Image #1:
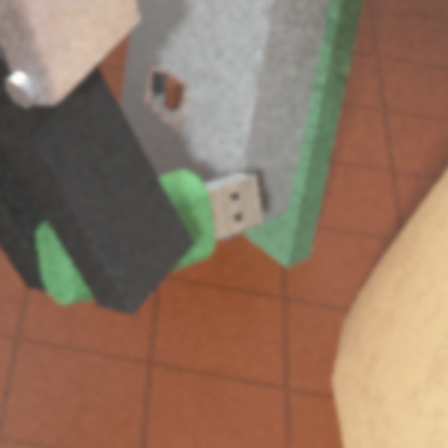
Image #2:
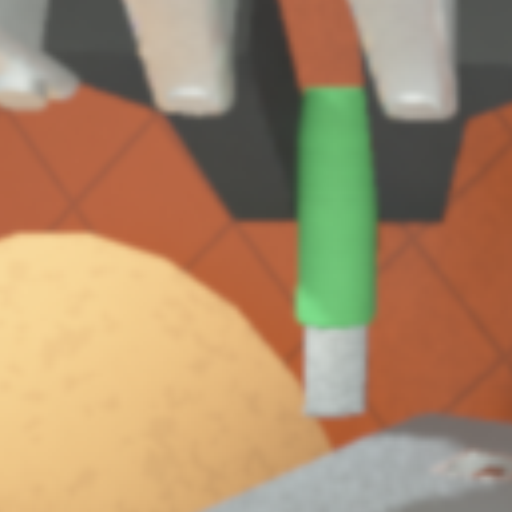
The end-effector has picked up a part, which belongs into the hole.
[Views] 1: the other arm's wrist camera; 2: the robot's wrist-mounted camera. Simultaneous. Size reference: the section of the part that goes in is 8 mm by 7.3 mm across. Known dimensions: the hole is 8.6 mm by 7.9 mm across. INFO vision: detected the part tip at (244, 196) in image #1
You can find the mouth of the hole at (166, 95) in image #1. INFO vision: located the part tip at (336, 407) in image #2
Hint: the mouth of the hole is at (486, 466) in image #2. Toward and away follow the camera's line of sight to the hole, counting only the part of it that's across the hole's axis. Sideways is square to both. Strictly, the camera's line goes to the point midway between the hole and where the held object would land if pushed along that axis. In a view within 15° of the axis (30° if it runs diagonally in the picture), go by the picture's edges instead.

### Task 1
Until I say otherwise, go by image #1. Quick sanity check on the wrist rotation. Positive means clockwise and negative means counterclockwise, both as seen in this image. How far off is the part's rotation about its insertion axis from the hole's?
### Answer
-27°
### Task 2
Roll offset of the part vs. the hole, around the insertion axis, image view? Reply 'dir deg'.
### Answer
ccw 27
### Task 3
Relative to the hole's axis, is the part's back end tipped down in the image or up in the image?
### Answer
Up
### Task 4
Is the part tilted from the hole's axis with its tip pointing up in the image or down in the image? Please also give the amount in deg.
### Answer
Down, 3°
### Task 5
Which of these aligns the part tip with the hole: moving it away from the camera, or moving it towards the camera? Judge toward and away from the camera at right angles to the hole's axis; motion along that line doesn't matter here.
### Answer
Away
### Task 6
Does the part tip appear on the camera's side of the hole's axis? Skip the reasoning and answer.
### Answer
Yes
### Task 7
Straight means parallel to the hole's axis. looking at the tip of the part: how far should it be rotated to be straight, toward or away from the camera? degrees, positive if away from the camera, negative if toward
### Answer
-2°
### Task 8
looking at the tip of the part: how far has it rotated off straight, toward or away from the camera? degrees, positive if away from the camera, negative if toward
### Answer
+2°
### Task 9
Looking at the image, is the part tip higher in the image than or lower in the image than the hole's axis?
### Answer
Lower
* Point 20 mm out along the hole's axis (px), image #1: (81, 127)
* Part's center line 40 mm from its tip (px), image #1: (62, 260)
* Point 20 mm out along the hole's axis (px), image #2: (493, 298)
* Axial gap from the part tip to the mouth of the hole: 3.0 mm
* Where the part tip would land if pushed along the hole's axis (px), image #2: (335, 430)
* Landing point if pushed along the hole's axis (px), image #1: (257, 190)
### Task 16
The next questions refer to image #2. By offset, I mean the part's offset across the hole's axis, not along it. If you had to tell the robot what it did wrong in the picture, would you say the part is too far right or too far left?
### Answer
I'd say it's too far left.
